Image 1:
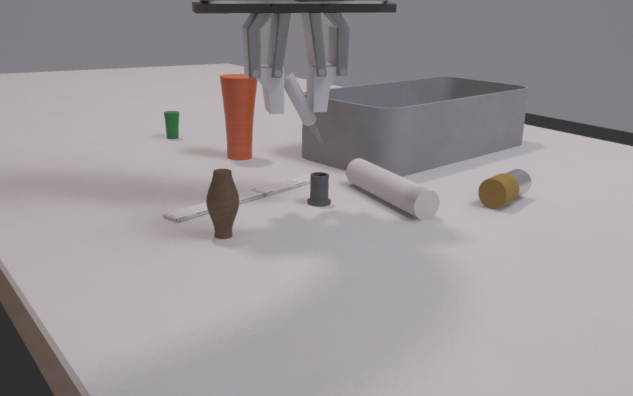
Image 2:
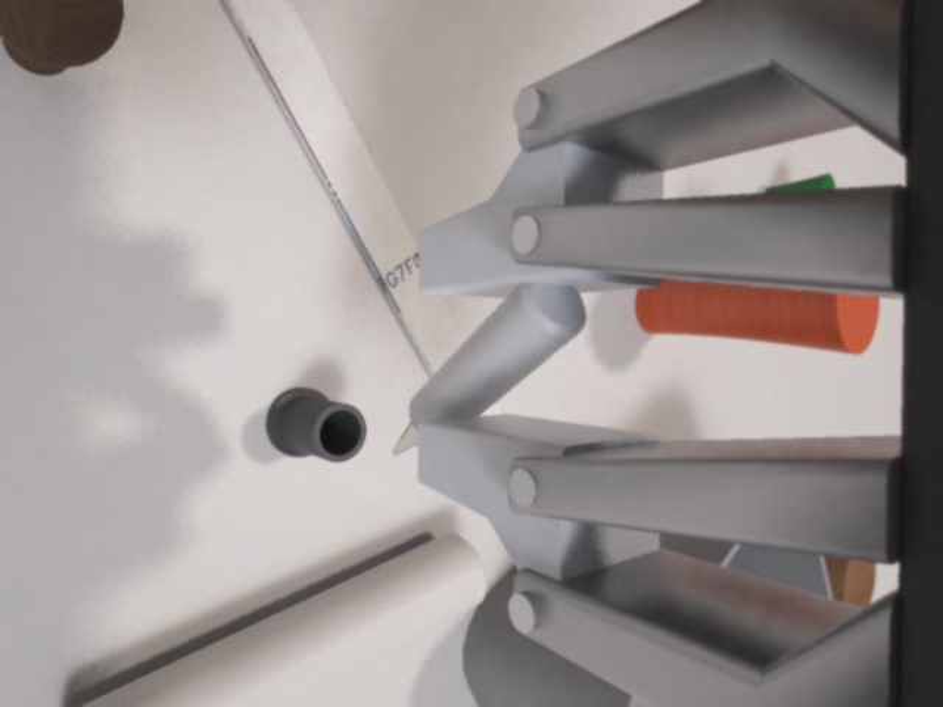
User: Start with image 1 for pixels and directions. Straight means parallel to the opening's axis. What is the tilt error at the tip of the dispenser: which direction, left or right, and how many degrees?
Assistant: Right, 26.2°
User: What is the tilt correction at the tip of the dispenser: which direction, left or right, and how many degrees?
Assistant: Left, 26.2°
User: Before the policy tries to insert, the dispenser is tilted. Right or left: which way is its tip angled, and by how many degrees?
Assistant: Right, 26.2 degrees
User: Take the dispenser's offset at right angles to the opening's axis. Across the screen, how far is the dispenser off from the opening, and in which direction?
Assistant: 0.9 mm to the right
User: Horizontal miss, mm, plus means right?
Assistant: 0.9 mm
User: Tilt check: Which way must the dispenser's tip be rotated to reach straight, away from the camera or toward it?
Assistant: The tip must be rotated 16.6° toward the camera.
